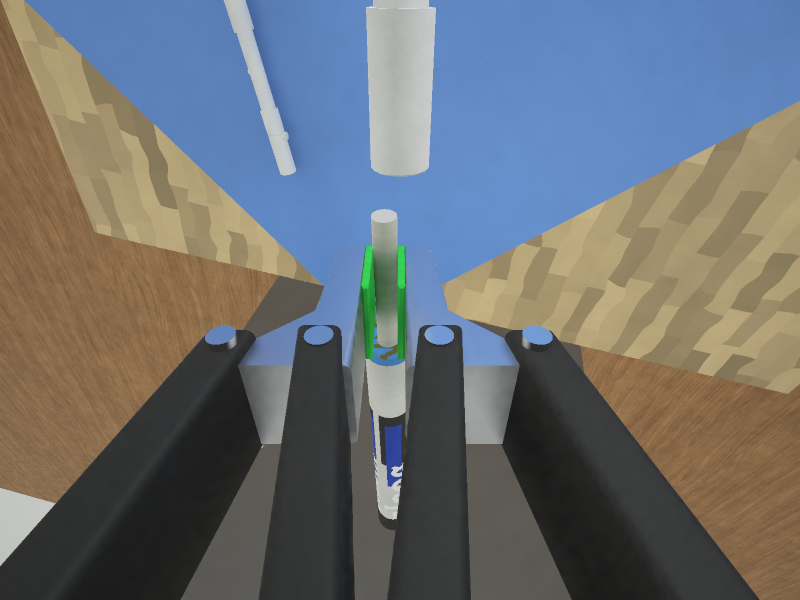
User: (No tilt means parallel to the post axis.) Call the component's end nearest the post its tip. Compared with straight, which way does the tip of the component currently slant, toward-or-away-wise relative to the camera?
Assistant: Toward the camera

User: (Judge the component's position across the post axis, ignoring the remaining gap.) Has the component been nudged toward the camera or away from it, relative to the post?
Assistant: Toward it

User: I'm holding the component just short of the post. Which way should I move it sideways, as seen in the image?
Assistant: Left.
